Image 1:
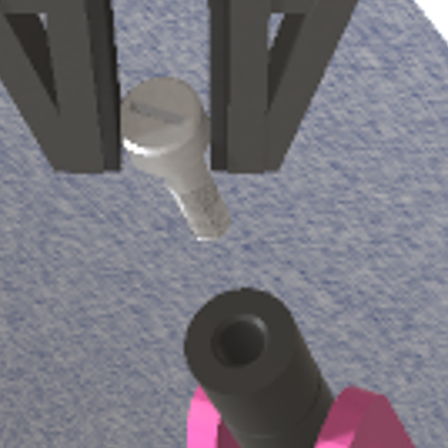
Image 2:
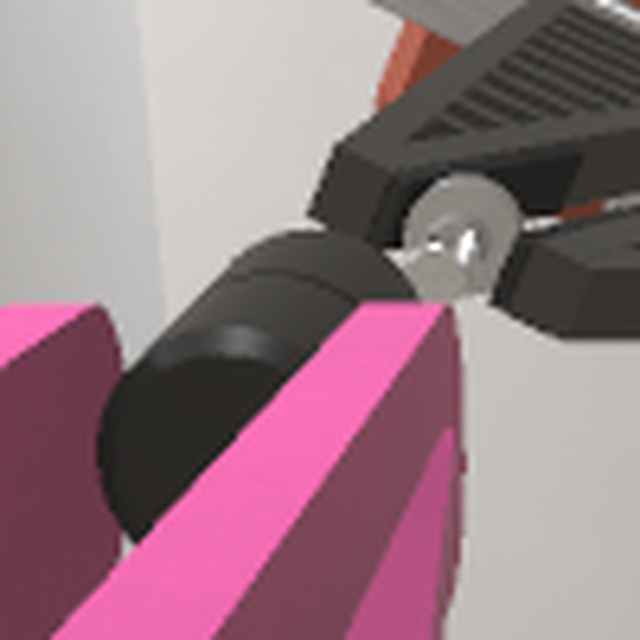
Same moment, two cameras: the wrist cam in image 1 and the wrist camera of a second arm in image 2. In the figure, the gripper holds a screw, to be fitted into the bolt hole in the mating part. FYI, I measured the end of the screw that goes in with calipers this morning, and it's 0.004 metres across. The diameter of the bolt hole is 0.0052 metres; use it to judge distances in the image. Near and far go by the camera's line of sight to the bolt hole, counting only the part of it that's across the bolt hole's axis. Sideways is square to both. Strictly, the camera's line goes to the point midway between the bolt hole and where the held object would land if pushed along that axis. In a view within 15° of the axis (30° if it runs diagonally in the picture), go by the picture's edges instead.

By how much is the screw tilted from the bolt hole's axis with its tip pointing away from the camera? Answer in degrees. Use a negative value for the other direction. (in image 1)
-1

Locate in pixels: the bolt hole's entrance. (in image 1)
[239, 341]

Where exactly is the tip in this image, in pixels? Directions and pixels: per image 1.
[210, 223]

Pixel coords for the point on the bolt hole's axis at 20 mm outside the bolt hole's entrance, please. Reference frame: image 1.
[190, 257]

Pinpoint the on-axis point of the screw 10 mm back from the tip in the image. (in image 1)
[184, 168]

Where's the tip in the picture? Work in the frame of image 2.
[433, 278]

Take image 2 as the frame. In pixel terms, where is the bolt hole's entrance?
[315, 342]

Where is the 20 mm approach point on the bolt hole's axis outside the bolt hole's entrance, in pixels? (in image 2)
[367, 271]

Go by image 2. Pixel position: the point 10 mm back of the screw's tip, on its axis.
[452, 252]

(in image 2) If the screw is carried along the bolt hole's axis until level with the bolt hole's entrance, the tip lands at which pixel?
[374, 372]

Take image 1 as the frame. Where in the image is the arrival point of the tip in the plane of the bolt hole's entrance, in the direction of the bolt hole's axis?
[271, 335]
